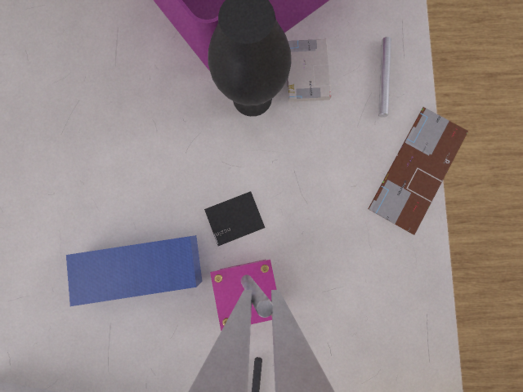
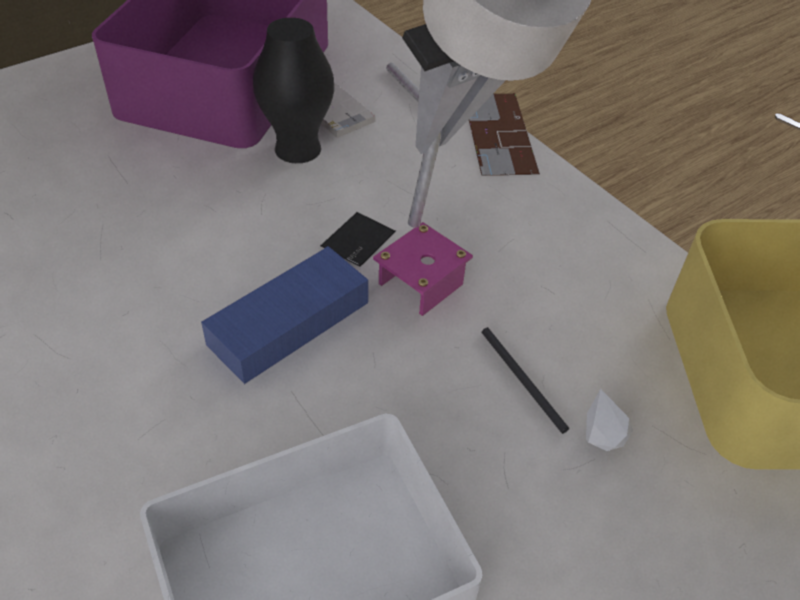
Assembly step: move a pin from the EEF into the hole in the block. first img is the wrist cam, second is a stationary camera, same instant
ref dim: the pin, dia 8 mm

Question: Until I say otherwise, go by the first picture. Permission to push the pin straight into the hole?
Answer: No. Swing the pin's back end 10° left, pivoting on its leading end. Move the pin 17.2 mm down in the image. Then push it straight in.
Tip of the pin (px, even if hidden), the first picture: (246, 280)
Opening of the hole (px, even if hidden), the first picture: (247, 300)
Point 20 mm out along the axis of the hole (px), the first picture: (245, 307)
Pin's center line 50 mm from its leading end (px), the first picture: (257, 297)
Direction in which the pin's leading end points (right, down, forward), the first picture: [-0.17, 0.11, 0.98]
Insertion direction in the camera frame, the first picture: [0.00, 0.10, 0.99]
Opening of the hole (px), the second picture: (427, 259)
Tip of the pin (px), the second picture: (413, 224)
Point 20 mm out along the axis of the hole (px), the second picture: (430, 235)
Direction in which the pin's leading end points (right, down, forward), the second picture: [-0.17, 0.73, 0.66]
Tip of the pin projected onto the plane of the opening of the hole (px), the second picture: (412, 242)
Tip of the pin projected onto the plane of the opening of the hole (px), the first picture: (247, 276)

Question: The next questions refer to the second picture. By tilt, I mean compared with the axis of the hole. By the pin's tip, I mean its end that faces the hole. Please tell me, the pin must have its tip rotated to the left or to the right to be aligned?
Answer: To the right.

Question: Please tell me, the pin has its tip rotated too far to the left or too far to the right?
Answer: Too far to the left.
